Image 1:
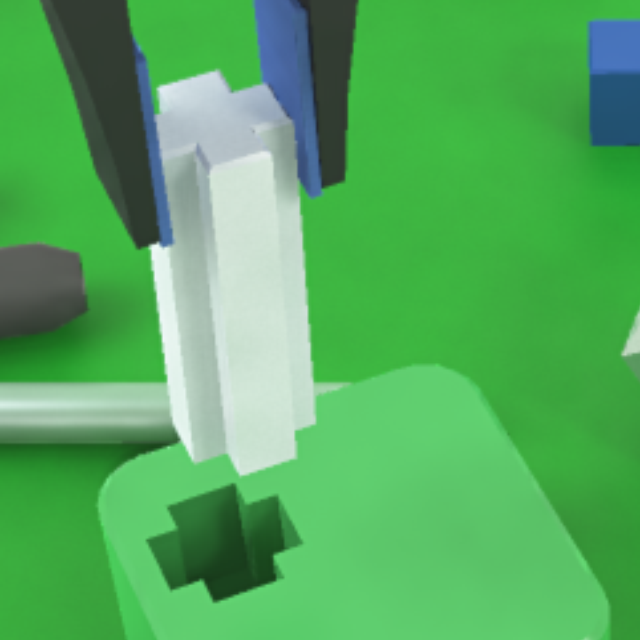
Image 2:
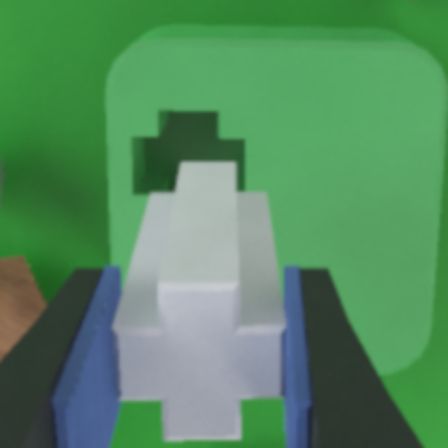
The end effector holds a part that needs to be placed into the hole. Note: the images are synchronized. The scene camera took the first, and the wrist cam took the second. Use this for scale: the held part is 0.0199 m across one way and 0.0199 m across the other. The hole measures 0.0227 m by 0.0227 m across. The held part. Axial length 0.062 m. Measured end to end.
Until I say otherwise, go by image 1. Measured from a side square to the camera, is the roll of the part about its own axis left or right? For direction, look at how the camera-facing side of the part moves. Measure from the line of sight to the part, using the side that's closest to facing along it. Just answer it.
Right
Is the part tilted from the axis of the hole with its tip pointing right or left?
Left
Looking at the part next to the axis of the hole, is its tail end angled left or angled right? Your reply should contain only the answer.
Right
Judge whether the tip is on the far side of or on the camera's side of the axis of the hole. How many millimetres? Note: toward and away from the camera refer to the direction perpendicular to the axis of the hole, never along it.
Camera's side, 1 mm
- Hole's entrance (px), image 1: [224, 541]
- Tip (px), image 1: [244, 426]
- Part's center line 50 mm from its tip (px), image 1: [220, 183]
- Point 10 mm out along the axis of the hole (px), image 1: [217, 500]
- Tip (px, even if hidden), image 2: [209, 216]
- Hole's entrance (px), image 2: [188, 167]
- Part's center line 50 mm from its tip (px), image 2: [202, 325]
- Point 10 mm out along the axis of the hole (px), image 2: [185, 178]
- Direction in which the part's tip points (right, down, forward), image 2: [-0.03, -0.32, 0.95]
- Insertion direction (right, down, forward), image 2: [0.00, -0.31, 0.95]
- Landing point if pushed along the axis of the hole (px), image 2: [216, 181]
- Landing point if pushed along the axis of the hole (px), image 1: [262, 542]
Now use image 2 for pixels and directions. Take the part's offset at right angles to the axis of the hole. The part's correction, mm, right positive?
-5 mm
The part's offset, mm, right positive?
5 mm
